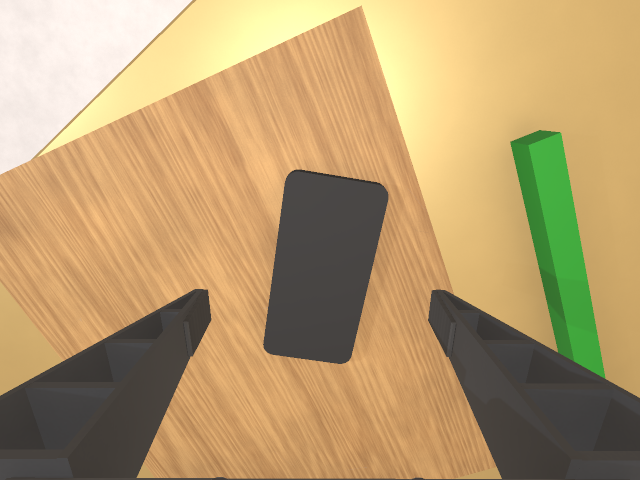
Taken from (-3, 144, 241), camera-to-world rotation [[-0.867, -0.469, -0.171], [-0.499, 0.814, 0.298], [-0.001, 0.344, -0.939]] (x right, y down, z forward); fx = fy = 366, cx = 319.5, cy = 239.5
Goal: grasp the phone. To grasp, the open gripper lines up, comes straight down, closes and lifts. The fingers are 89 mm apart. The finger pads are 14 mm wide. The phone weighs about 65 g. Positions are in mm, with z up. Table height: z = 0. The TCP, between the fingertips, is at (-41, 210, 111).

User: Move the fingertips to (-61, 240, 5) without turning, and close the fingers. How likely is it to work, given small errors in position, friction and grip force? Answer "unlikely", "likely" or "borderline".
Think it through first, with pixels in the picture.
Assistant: Open fingertips: (260, 272) and (386, 273)
Their height above the table: 5 mm
Way in: clear.
The fingers overlap it by 4 mm from their tips.
Width at the pads: 70 mm
Once gripped, the pads press on it about 10° from head-on.
Weight: about 65 g
Center of mass: (321, 274), 2 mm horizontally from the middle of where it's gripped
The pads can hold that.
Answer: likely

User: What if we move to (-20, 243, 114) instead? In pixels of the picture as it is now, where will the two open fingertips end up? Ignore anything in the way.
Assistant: (128, 347) and (343, 348)

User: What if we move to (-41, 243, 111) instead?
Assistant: (178, 362) and (384, 363)

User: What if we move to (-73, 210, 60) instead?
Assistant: (289, 283) and (451, 283)

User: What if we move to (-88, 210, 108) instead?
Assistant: (310, 348) and (515, 349)

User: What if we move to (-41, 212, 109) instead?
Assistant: (209, 305) and (425, 306)

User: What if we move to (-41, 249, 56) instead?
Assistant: (209, 308) and (362, 308)

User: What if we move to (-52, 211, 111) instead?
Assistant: (234, 318) and (450, 319)

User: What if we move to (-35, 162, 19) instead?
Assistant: (277, 161) and (426, 161)
